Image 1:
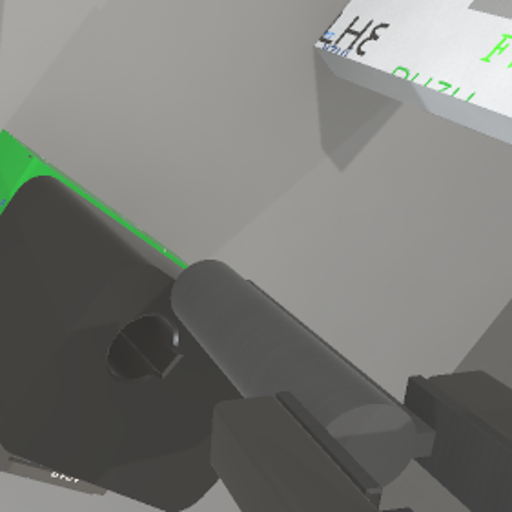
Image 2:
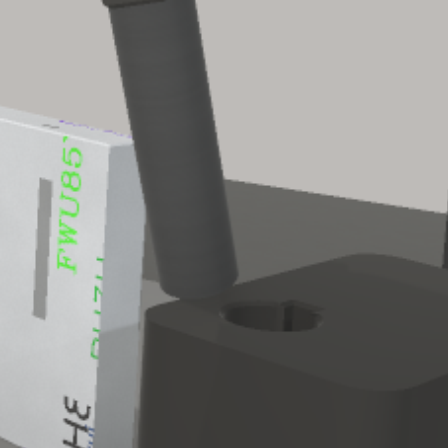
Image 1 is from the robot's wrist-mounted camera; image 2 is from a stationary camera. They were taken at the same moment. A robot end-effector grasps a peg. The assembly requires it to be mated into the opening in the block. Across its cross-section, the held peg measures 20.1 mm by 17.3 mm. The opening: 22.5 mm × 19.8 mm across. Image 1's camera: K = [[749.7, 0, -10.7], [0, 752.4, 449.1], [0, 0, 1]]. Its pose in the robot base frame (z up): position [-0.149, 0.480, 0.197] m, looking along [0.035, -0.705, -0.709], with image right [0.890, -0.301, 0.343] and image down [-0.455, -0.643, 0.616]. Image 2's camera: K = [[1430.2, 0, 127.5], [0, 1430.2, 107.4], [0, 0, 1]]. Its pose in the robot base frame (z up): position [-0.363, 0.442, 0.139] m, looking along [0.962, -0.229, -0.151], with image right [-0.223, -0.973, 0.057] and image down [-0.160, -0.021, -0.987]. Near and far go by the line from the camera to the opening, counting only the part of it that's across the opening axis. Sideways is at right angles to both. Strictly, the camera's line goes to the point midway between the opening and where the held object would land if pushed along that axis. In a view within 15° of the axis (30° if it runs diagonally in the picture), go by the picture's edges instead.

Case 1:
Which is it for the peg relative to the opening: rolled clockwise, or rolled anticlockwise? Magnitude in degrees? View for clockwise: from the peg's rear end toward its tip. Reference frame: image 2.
40° anticlockwise
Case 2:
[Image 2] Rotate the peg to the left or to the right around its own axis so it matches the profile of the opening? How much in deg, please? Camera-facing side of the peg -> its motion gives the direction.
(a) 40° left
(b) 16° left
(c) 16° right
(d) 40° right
a
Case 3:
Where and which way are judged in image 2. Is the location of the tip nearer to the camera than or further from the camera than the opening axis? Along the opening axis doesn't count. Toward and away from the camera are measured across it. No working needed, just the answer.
further
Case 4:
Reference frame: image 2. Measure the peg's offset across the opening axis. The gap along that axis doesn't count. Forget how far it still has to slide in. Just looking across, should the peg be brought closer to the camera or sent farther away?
closer
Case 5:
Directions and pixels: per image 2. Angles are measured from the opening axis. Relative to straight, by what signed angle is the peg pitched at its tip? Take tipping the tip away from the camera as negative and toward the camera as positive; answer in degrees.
-16°
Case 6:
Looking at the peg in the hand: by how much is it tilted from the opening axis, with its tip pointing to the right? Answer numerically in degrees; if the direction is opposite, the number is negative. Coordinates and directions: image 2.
+11
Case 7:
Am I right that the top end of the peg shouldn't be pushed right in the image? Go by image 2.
No
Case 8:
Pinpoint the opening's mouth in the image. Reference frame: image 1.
(142, 349)
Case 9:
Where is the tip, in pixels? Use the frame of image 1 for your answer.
(204, 293)
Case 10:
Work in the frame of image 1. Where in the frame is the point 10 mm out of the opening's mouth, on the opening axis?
(161, 370)
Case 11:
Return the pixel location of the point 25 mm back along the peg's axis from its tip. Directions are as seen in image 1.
(239, 328)
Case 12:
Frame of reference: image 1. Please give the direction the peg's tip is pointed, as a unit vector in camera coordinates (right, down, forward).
[-0.07, -0.49, 0.87]
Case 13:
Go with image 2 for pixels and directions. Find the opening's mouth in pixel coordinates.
(271, 315)
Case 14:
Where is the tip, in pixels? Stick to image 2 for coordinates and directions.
(198, 277)
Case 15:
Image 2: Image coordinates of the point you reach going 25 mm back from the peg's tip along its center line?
(181, 174)
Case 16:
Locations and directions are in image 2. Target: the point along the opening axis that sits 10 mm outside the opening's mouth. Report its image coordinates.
(274, 268)
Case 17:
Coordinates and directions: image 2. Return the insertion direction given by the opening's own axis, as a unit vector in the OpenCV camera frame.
[-0.06, 0.99, 0.15]
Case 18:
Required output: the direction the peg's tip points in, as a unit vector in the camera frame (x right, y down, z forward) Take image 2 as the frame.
[0.17, 0.90, 0.39]
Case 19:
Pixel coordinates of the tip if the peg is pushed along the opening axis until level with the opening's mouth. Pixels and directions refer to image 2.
(198, 291)
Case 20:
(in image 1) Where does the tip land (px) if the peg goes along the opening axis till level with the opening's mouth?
(197, 287)
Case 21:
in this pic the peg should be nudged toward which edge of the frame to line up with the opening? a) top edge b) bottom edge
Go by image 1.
b
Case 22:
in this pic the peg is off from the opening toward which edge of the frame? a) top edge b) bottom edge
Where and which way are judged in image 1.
a
